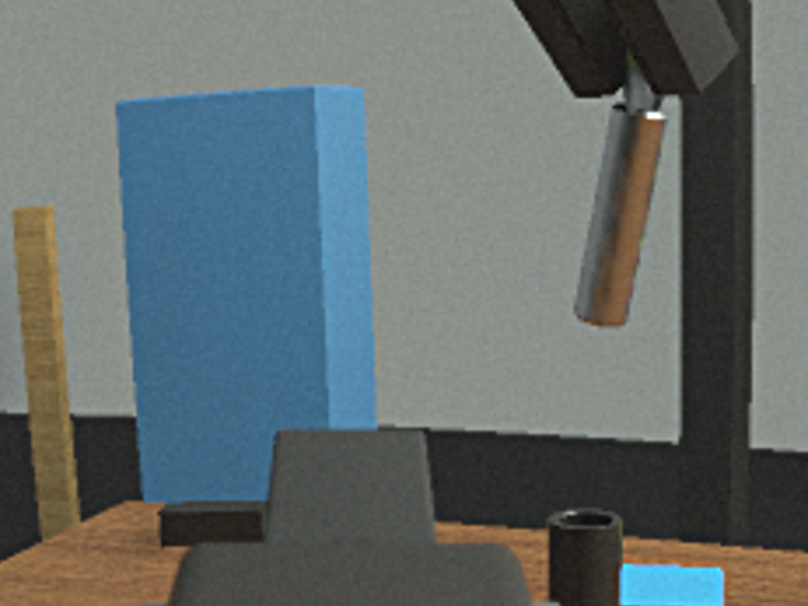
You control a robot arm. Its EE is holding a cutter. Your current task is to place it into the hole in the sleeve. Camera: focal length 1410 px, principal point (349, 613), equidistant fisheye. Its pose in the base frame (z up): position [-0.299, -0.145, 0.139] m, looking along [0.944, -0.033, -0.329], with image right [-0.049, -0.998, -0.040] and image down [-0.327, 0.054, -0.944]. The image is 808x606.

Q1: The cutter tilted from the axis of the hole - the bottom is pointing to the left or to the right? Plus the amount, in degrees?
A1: 11 degrees left
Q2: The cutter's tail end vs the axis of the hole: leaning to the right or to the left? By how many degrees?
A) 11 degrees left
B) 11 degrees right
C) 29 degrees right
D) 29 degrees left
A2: B
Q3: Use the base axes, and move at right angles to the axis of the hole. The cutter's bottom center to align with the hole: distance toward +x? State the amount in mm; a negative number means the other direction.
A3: +2.6
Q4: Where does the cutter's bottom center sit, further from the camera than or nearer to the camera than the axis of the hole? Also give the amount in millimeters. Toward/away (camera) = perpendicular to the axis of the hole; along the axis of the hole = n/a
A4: 2.1 mm nearer
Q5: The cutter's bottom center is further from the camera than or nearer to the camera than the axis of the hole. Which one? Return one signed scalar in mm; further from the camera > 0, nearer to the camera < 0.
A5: -2.1
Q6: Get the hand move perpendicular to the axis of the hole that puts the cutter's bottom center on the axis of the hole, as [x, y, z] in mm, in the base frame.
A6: [2.6, 1.7, 0.0]
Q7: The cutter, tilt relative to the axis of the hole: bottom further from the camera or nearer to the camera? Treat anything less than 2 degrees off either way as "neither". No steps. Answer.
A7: Further
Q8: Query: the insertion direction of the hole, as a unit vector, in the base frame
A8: [0.00, 0.00, -1.00]
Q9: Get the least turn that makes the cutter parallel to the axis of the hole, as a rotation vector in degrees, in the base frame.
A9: [-10, 9, 0]
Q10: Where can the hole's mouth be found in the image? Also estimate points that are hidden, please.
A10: (585, 519)
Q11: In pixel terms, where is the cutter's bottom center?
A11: (599, 321)
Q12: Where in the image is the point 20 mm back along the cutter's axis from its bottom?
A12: (622, 201)
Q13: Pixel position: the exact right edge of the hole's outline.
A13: (612, 519)
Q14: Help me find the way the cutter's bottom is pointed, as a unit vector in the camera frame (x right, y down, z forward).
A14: [-0.13, 0.88, 0.46]
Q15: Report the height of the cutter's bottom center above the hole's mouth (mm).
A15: 33.6
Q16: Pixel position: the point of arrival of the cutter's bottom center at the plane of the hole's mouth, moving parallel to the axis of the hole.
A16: (598, 522)
